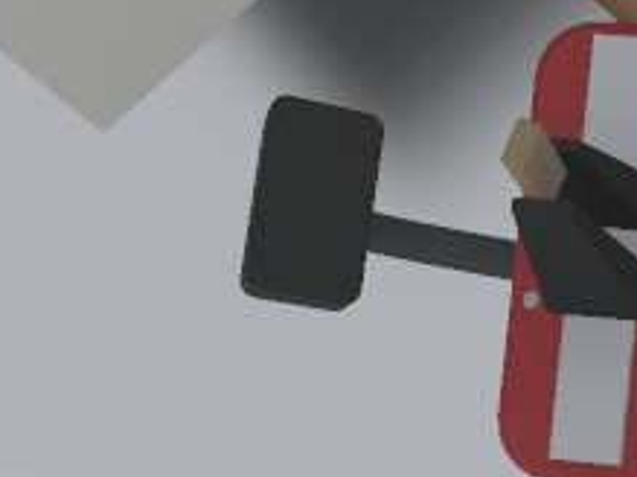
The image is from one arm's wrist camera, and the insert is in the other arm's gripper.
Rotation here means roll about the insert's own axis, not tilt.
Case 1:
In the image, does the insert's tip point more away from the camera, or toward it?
Toward
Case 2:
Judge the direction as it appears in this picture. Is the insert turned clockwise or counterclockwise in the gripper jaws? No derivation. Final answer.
Clockwise
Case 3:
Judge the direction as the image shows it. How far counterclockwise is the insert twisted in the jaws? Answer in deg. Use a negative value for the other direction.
-16
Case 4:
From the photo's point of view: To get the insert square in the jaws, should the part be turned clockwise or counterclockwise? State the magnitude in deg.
16° counterclockwise
